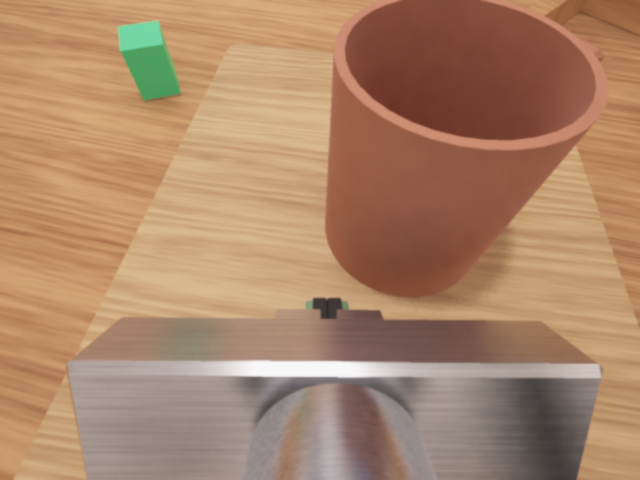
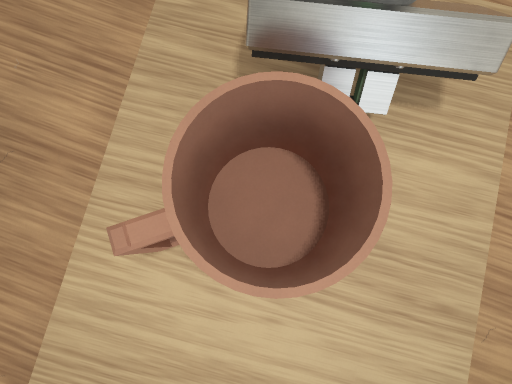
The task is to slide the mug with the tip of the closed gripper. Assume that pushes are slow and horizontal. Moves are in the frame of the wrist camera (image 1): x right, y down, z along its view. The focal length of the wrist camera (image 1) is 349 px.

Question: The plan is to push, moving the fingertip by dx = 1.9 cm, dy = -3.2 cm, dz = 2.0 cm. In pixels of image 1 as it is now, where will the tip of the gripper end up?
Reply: [362, 242]

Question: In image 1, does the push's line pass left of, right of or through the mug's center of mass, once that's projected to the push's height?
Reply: Left of it

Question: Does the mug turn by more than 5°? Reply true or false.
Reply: true

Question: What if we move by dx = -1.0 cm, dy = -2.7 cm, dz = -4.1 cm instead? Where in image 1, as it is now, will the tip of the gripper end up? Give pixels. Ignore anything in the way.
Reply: [300, 257]

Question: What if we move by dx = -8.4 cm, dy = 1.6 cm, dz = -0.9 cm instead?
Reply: [135, 351]

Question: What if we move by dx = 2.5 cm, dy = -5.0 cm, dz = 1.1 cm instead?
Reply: [376, 205]

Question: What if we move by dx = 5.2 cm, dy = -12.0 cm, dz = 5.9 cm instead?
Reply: [406, 102]
